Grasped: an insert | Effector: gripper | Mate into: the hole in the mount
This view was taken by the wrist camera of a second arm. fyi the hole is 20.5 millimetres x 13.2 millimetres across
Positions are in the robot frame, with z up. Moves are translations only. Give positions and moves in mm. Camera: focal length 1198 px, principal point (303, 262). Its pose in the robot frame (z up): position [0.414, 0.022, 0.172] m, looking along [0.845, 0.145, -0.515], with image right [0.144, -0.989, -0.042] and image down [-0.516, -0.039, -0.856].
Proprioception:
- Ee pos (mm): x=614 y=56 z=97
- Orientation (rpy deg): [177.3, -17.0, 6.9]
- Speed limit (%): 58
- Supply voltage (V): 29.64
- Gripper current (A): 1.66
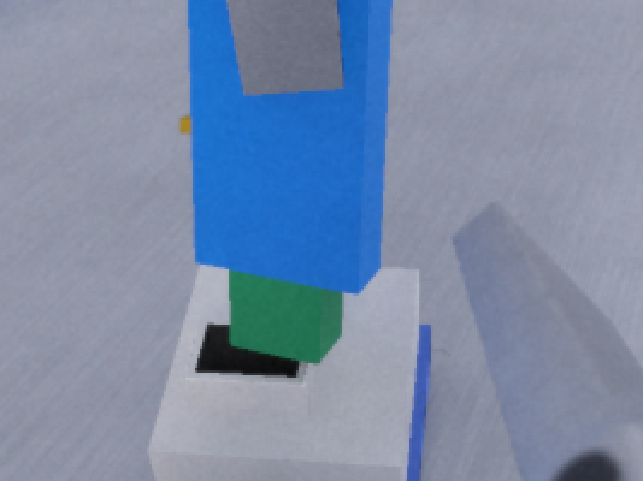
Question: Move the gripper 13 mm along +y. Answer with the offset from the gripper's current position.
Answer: x=0 y=13 z=0

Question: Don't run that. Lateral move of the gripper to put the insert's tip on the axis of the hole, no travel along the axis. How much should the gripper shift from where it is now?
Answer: x=0 y=7 z=0
